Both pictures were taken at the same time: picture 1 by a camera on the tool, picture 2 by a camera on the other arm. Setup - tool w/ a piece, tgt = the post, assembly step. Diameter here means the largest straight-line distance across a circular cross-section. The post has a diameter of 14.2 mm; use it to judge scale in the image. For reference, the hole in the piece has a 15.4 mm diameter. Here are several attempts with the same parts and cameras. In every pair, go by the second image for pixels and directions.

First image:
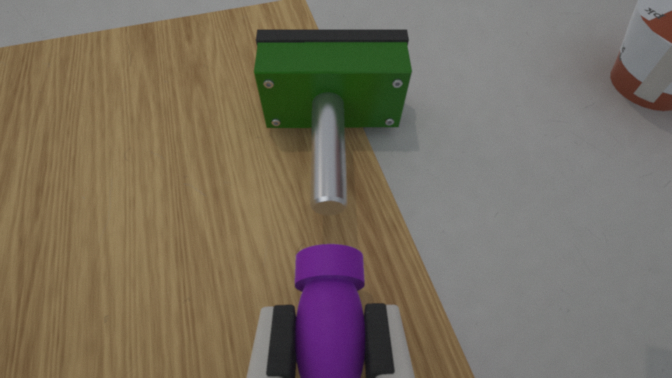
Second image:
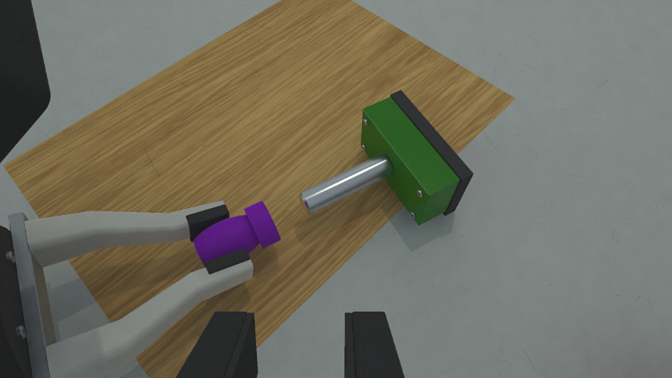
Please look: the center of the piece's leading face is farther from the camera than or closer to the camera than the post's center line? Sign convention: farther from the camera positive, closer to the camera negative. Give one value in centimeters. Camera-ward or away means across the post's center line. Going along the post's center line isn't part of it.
0.0

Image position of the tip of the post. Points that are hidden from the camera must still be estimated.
(303, 204)

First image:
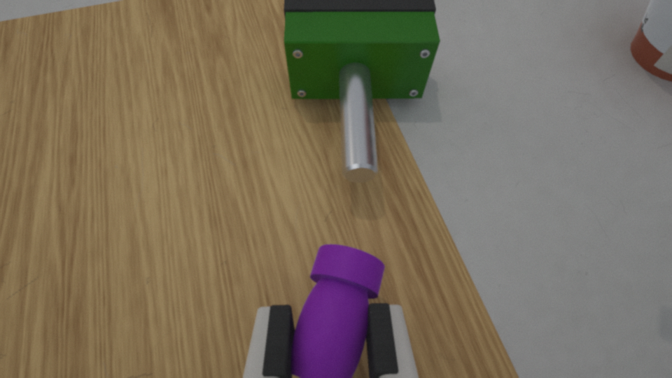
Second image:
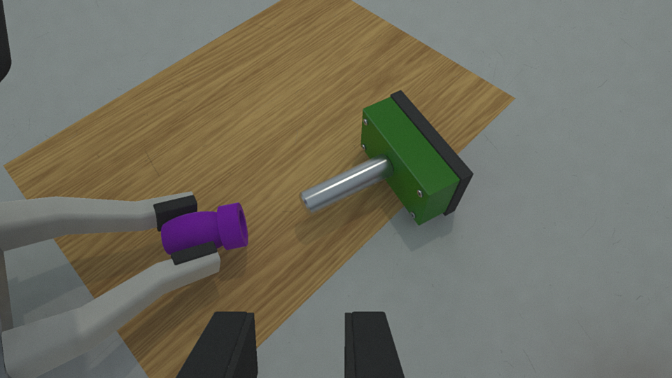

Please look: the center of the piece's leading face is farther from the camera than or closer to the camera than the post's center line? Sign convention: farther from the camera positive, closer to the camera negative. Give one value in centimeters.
0.1

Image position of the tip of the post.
(303, 204)
